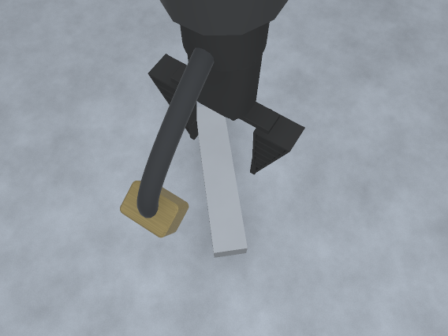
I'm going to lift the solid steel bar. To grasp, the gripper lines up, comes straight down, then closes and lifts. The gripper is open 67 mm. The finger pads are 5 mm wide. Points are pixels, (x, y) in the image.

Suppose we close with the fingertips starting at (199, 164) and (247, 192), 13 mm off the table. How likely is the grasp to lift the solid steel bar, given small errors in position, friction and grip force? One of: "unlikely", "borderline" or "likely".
unlikely
